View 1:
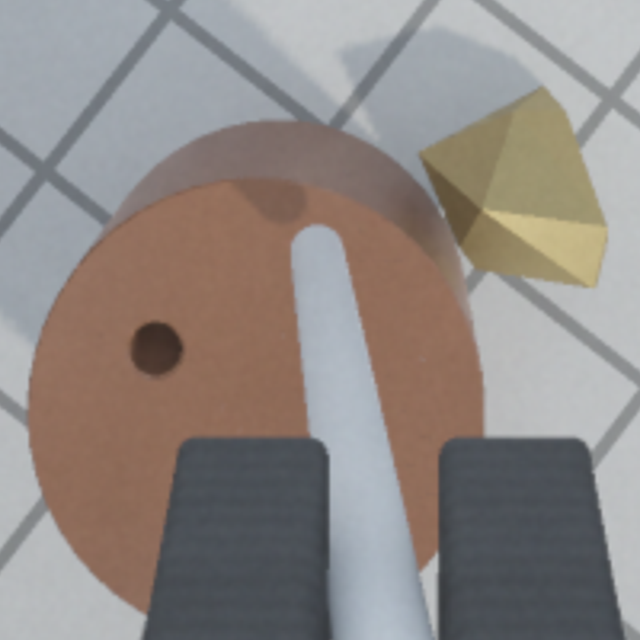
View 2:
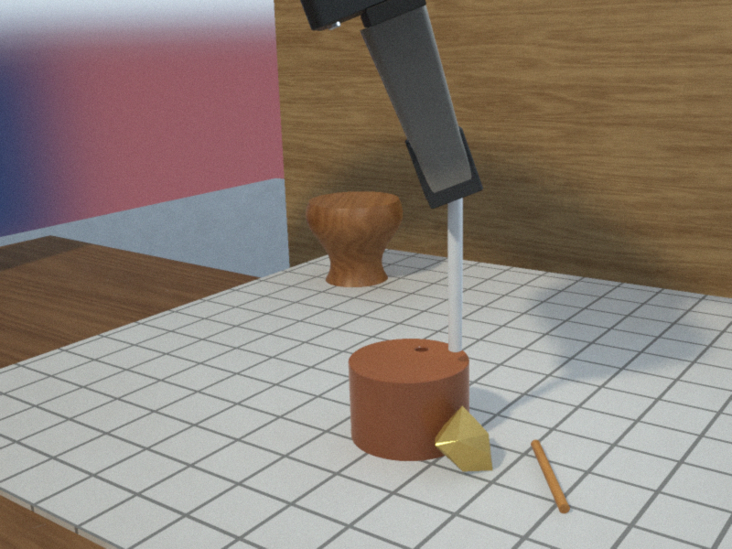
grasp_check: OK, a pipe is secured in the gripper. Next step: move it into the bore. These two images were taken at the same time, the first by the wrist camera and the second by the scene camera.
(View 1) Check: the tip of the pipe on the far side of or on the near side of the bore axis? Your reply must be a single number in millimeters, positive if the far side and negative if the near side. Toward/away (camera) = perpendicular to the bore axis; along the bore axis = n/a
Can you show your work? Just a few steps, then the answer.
View 1: tip at (316, 252), bore at (154, 350)
View 2: tip at (455, 349), bore at (421, 348)
Let g be the gap along the axis, d the offset away from view 1's camera, and s the offset to the right in view 1
s ≈ 14.9 mm
In view 1 it looks -17.1 mm out along the axis: 0.35 g + 0.93 d - 0.1 s = -17.1
In view 2 it looks -0.3 mm out along the axis: 0.94 g + 0.08 d - 0.34 s = -0.3
Solving: g = 6.7 mm, d = -19.3 mm
Answer: -19.3
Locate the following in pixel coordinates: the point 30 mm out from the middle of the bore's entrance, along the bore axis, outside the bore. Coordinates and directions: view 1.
(109, 451)
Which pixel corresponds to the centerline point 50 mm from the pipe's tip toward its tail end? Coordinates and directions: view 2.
(455, 245)
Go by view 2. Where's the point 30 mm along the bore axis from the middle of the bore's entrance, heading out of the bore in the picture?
(420, 289)
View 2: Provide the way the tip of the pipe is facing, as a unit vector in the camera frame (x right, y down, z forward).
[0.04, 0.93, 0.36]
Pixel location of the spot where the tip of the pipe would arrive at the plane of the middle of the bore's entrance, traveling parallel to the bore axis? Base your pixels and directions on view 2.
(455, 363)
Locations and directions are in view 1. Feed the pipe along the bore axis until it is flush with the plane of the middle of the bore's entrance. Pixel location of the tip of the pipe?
(319, 236)
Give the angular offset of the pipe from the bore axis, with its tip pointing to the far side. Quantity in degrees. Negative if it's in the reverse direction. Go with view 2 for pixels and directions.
5
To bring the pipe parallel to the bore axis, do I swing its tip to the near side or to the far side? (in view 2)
near side
